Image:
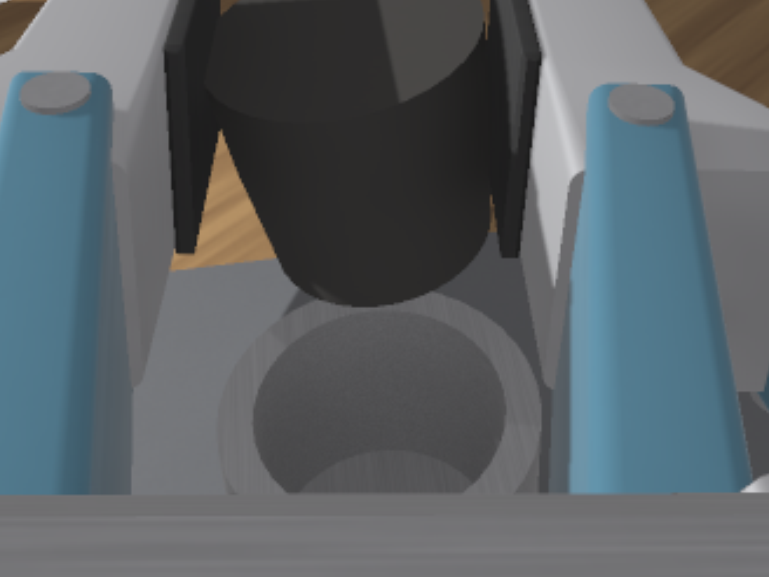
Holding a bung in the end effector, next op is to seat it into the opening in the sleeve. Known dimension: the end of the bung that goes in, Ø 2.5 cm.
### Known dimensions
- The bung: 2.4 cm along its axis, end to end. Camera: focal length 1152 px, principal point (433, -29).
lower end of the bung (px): (383, 223)
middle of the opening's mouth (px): (379, 406)
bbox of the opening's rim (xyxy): [253, 310, 505, 522]
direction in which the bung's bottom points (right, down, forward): [0.14, 0.85, 0.51]
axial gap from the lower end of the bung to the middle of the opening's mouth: 15.3 mm
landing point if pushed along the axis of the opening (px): (388, 328)
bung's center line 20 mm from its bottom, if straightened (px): (375, 63)
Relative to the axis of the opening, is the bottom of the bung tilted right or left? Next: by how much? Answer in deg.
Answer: right, 7.4°
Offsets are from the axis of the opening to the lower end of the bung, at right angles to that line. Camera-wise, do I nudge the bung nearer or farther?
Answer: nearer
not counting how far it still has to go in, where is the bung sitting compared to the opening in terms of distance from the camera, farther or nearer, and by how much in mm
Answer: farther, 10.1 mm
